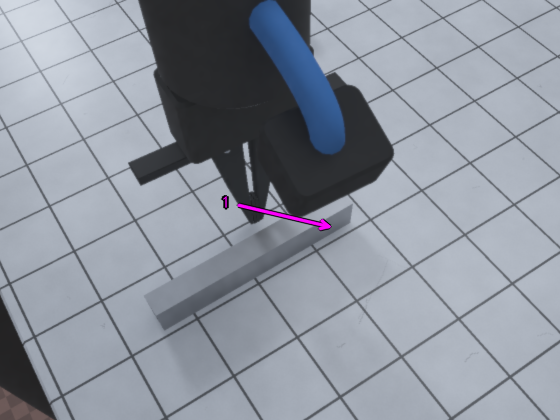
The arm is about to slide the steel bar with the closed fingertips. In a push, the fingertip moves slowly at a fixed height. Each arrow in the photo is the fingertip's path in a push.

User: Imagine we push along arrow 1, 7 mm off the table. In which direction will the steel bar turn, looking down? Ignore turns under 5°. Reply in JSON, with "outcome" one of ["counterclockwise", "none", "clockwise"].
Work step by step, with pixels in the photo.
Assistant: The push goes from (239, 205) to (328, 226).
In the photo, it goes mostly right.
The center of mass is at (254, 256).
The push's line passes above the center of mass.
Pushing right, above the center of mass, turns it clockwise.
Answer: {"outcome": "clockwise"}
